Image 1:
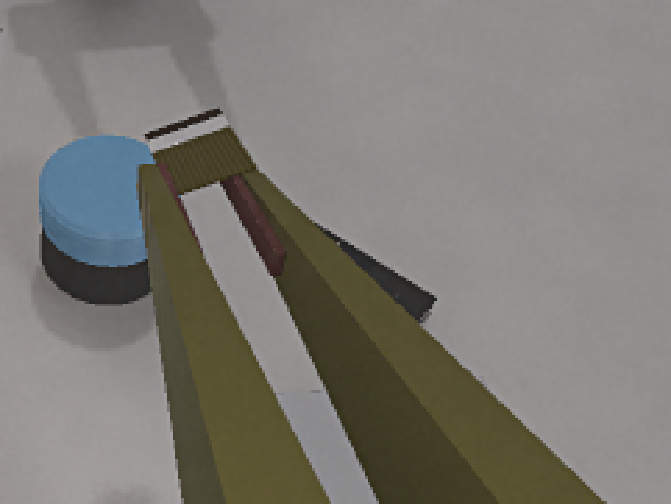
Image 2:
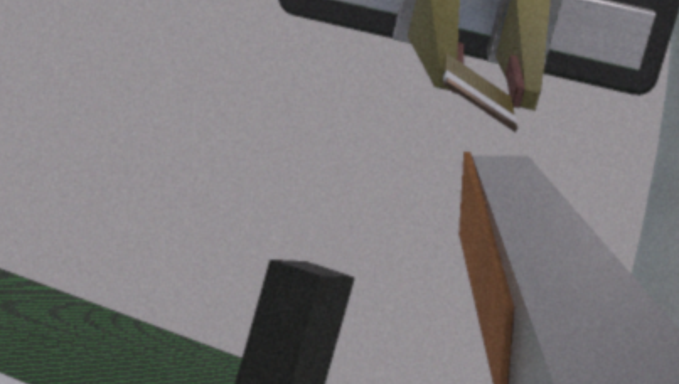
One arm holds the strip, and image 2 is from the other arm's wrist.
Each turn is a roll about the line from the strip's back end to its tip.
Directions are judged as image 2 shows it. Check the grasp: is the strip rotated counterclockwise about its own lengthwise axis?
No

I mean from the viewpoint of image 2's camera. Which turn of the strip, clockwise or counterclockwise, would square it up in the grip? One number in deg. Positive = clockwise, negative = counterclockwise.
-21

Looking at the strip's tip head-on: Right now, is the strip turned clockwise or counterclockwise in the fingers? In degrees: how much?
21° clockwise
